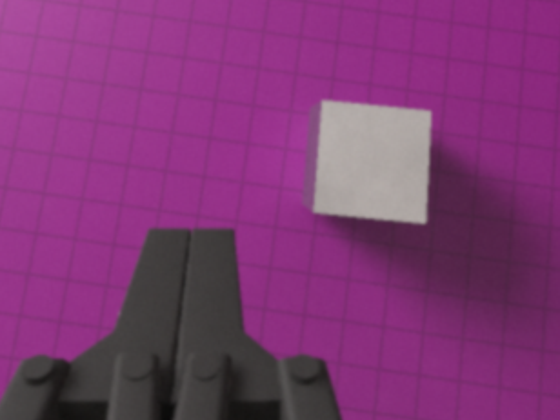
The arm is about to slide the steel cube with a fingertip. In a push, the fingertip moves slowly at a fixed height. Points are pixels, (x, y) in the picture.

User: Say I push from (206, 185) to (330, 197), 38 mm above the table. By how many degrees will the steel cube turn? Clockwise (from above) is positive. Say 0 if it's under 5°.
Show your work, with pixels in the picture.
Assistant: In the picture, it goes mostly right.
The center of mass is at (362, 160). Projected to the push's height, it's at (370, 160).
The push's line passes below the center of mass.
Pushing right, below the center of mass, turns it counterclockwise.
Answer: -18
